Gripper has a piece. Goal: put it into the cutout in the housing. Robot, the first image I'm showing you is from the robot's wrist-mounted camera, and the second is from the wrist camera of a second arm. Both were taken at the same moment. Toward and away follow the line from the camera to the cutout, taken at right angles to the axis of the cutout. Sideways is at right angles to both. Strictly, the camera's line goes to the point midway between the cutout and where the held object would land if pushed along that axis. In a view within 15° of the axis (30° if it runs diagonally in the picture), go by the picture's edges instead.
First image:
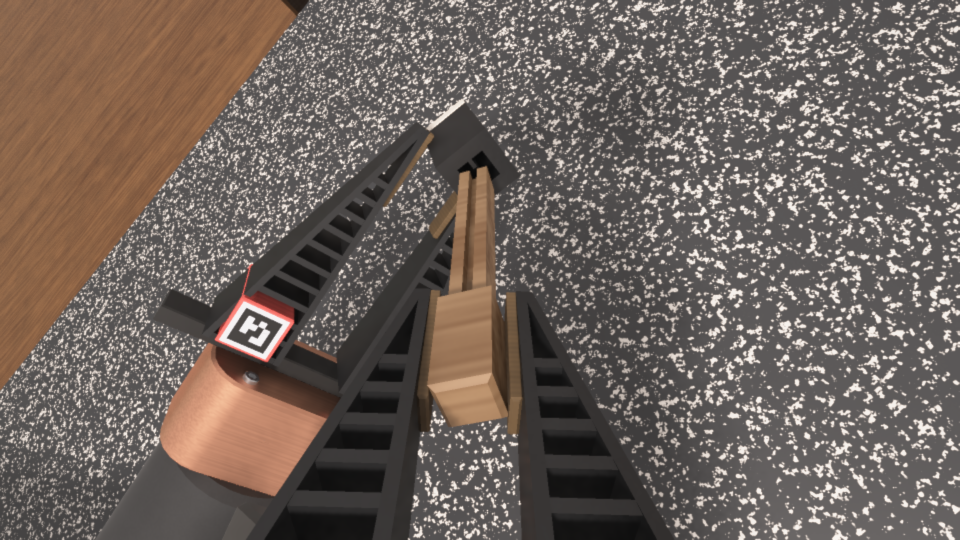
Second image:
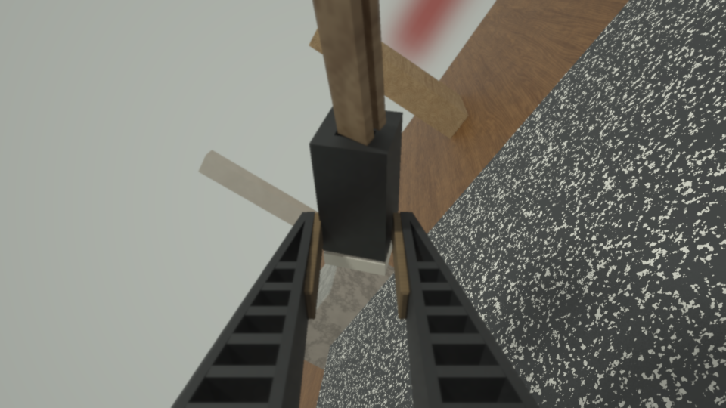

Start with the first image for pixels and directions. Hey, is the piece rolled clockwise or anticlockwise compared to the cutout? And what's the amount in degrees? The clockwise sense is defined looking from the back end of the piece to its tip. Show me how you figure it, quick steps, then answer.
Across its tip, its midline runs from [463, 185] to [490, 178]
Matched to the cutout, that would run from [466, 189] to [488, 174]
So it's rolled about 20° clockwise
Answer: clockwise, 20 degrees
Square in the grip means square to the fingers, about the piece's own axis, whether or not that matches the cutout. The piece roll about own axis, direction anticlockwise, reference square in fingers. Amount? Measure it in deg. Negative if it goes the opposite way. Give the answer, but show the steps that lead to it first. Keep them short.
Across its tip, its midline runs from [463, 185] to [490, 178]
Square in the fingers, that would run from [463, 181] to [491, 182]
So it's rolled about 18° anticlockwise
Answer: 18
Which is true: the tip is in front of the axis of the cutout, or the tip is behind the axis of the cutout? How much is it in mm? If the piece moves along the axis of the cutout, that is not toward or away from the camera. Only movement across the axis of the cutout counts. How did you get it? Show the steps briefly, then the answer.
The first image: tip at [477, 182], cutout at [478, 172]
The second image: tip at [362, 127], cutout at [358, 127]
Let g be the gap along the axis, d the offset away from the first image's camera, and s the offset to the right in the first image
s ≈ -1.8 mm
In the first image it looks 2.1 mm out along the axis: 0.35 g + 0.94 d + 0.02 s = 2.1
In the second image it looks -0.2 mm out along the axis: 0.85 g - 0.23 d + 0.48 s = -0.2
Solving: g = 1.3 mm, d = 1.8 mm
Answer: behind, 1.8 mm
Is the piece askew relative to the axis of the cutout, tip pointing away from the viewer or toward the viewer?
toward
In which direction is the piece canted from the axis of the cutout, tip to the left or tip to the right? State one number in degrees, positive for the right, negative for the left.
14
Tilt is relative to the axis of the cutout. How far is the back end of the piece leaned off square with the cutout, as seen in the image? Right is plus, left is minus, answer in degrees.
-14°
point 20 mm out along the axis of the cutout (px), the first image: [493, 197]
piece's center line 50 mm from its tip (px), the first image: [473, 295]
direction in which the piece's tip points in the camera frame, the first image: [0.02, -0.59, 0.81]
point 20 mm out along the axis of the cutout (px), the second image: [354, 37]
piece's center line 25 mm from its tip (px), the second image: [349, 23]
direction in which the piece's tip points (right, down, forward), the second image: [0.09, 0.56, 0.82]
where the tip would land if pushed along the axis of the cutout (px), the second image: [362, 132]
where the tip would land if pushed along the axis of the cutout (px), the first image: [476, 180]
